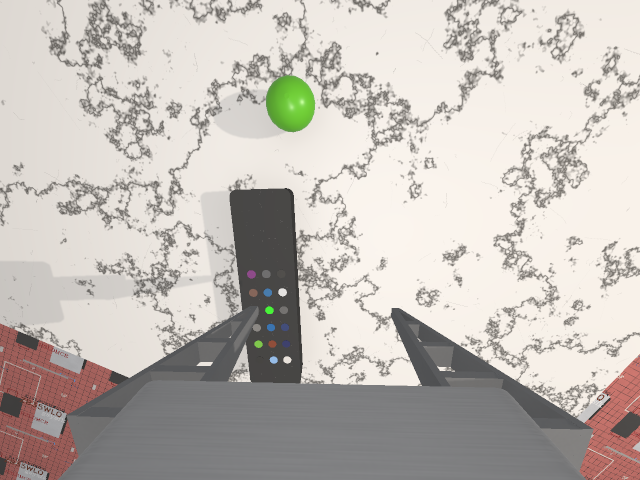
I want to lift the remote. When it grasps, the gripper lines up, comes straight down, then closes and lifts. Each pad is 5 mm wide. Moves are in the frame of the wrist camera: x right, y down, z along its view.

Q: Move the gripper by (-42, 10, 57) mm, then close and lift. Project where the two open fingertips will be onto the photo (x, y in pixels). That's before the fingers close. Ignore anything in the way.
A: (223, 301) and (314, 302)

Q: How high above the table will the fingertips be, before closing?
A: 27 mm

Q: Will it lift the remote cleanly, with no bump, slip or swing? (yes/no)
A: no
